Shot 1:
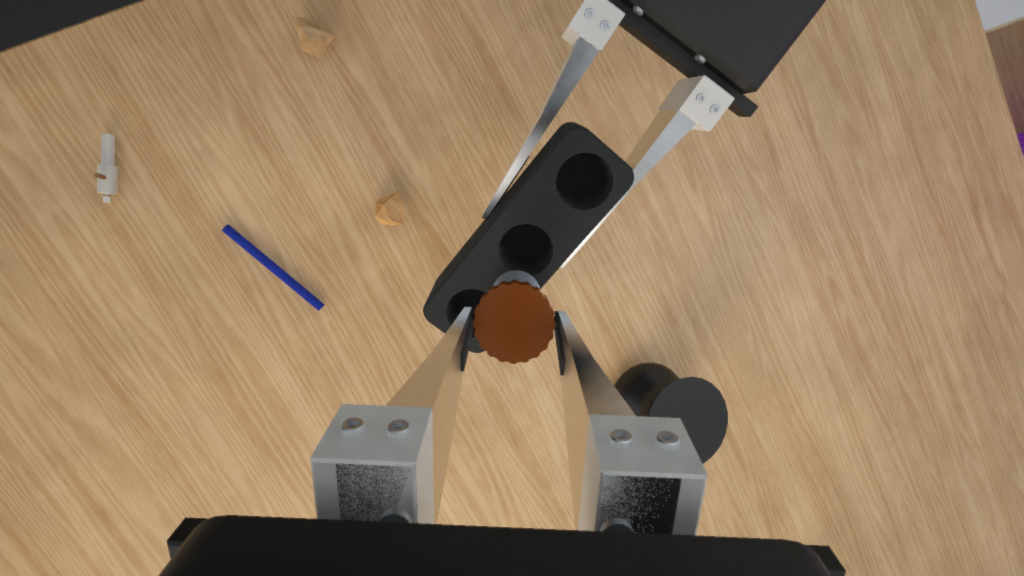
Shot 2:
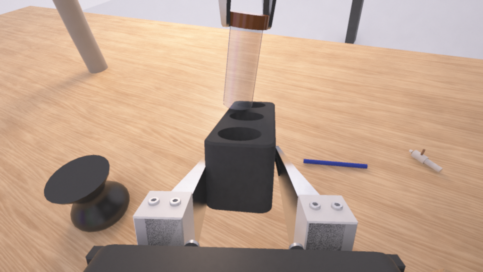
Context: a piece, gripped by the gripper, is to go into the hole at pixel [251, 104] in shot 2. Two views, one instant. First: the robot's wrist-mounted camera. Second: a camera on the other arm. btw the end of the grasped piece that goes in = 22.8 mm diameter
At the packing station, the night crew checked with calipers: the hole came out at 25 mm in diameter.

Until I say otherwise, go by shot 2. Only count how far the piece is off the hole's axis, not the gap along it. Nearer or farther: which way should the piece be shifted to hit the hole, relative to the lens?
Farther

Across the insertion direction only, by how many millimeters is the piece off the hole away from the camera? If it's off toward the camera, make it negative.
-21.0 mm

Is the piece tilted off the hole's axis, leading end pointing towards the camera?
no

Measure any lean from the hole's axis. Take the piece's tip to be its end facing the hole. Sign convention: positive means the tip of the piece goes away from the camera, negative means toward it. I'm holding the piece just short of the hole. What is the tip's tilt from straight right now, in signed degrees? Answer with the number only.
10

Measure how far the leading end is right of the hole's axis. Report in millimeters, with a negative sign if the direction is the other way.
-11.5

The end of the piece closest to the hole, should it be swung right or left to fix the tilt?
It should be swung right.

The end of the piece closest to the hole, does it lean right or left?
It leans left.
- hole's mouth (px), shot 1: (472, 313)
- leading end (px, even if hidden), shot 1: (516, 294)
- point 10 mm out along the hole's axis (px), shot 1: (470, 321)
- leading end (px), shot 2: (237, 105)
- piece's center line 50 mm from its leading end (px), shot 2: (245, 37)
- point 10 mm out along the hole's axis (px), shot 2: (251, 93)
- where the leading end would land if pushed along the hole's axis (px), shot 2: (237, 109)
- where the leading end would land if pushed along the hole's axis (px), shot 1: (516, 291)
